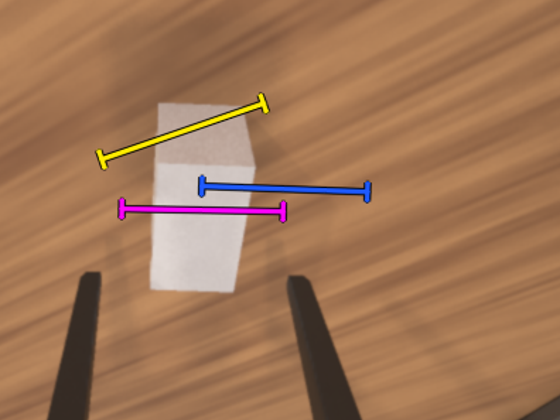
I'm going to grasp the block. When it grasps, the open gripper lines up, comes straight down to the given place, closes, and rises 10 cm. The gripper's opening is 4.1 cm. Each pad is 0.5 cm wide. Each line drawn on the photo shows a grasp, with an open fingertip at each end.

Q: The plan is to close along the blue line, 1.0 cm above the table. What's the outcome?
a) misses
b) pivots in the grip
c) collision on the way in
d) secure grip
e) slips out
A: c
